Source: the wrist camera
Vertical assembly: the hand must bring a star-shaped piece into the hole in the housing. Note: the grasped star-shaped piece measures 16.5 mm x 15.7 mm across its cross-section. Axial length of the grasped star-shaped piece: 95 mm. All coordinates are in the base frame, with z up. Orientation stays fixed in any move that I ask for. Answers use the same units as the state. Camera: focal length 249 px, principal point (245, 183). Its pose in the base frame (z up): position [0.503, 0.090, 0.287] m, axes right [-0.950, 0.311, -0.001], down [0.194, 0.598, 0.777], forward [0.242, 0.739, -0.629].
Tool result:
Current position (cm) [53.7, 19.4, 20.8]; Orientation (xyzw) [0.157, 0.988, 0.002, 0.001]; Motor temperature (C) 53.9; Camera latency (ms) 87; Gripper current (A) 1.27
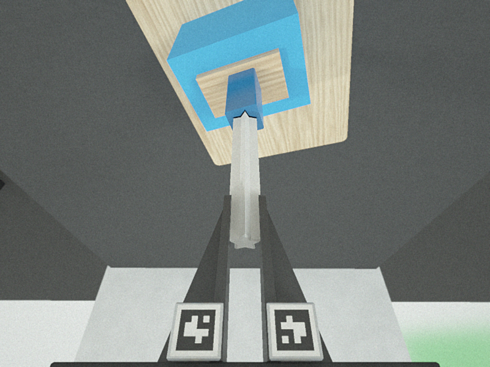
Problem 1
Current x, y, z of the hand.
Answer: [53.7, 19.4, 20.8]

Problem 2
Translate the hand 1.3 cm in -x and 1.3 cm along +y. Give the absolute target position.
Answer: [52.4, 20.7, 20.8]

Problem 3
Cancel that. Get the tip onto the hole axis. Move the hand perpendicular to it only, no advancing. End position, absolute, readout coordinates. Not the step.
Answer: [53.7, 19.4, 20.8]
